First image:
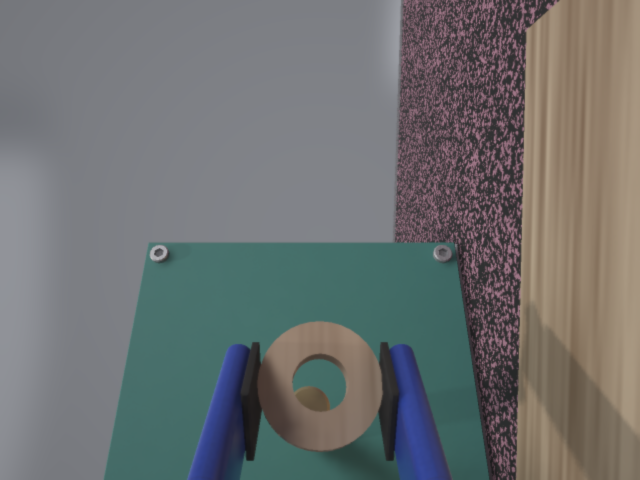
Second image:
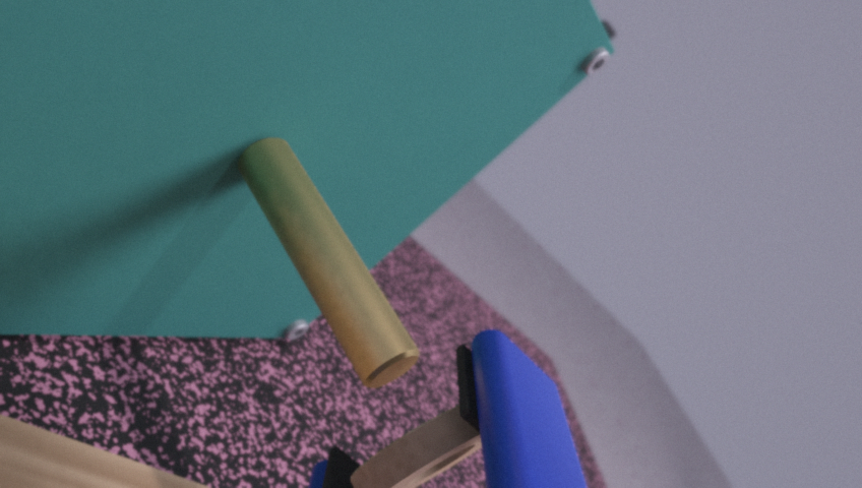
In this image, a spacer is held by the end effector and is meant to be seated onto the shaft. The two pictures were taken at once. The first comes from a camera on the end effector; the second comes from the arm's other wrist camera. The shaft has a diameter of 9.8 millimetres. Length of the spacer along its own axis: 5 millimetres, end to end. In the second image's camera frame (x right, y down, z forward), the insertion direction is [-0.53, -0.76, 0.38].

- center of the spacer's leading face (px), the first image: (319, 386)
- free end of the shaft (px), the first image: (308, 407)
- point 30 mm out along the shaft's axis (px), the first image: (304, 382)
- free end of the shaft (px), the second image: (394, 372)
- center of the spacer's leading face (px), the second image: (425, 435)
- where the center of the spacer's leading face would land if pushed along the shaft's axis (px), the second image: (392, 380)
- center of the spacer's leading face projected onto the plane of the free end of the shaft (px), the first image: (319, 394)

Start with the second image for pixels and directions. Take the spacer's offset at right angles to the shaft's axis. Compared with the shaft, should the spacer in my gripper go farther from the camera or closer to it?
It should go closer to the camera.

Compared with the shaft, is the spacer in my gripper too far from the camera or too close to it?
It's too far from the camera.

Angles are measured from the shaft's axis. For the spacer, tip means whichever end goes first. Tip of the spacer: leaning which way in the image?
Right

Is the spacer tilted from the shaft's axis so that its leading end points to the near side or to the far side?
near side

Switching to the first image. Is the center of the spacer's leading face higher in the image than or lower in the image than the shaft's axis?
higher

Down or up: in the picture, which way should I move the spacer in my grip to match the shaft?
down
